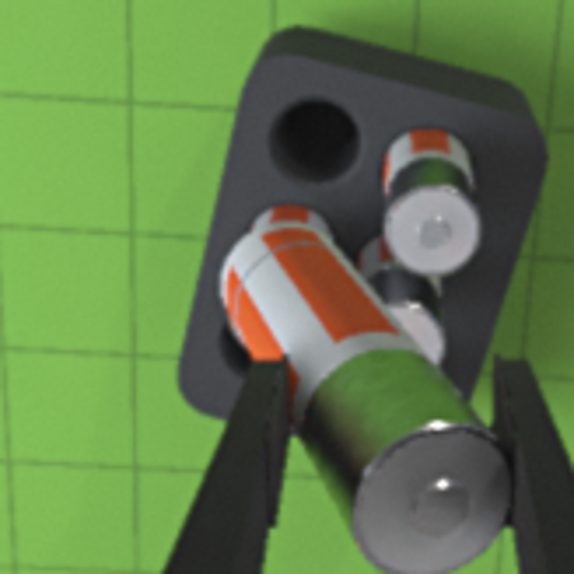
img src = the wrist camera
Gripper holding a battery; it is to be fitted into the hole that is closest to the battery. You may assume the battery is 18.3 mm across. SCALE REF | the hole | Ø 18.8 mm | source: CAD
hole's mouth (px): (317, 143)
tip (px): (282, 279)
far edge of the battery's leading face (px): (271, 335)
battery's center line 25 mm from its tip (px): (328, 346)
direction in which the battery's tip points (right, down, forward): [-0.34, -0.34, 0.88]
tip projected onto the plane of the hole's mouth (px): (315, 125)
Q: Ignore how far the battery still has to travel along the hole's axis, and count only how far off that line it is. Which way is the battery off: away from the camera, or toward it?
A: toward
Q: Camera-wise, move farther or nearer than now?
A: Farther
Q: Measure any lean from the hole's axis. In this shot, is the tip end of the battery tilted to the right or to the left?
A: It's tilted to the left.
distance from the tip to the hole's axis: 4.0 mm
